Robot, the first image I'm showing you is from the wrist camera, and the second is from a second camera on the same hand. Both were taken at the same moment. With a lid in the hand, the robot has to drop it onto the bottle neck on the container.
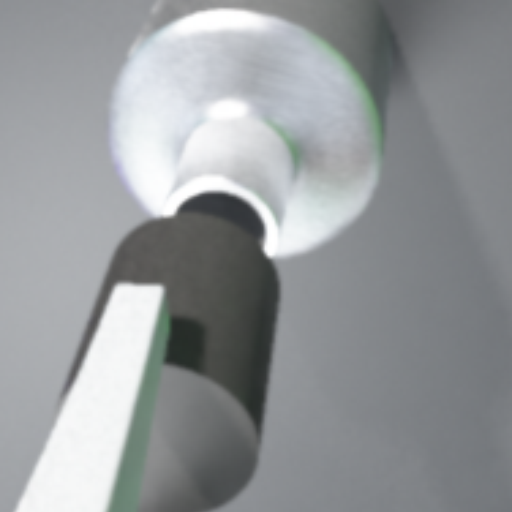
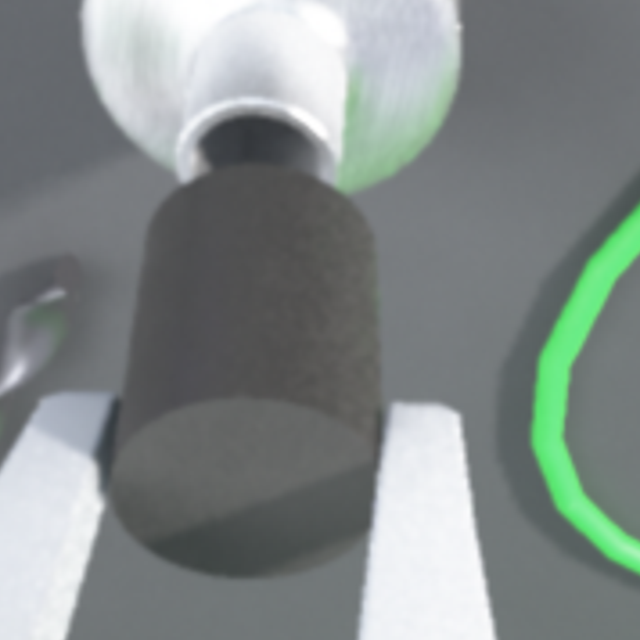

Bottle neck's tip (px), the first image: (219, 232)
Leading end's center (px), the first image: (195, 286)
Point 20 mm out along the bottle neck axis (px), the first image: (189, 333)
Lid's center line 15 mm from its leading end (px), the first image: (175, 368)
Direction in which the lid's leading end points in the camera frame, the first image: [0.00, -0.60, 0.80]
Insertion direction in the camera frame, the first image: [0.04, -0.63, 0.78]
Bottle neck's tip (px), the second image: (258, 170)
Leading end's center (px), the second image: (262, 255)
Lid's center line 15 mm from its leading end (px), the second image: (255, 380)
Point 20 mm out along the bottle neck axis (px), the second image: (239, 310)
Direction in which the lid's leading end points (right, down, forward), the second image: [-0.11, -0.68, 0.72]
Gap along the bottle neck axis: 13.3 mm
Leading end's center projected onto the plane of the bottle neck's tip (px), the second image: (273, 166)
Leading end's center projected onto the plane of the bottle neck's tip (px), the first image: (215, 222)
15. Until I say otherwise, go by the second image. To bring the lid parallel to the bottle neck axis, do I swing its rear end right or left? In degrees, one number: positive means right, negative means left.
-2
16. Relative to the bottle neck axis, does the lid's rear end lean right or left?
Right
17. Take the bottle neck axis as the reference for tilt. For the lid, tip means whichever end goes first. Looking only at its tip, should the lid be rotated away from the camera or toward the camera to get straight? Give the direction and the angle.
Away from the camera, 2°
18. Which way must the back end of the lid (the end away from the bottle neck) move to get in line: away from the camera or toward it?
Toward it
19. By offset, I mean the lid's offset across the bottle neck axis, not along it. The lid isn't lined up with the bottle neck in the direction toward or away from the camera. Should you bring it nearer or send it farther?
Farther
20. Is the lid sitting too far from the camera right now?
No
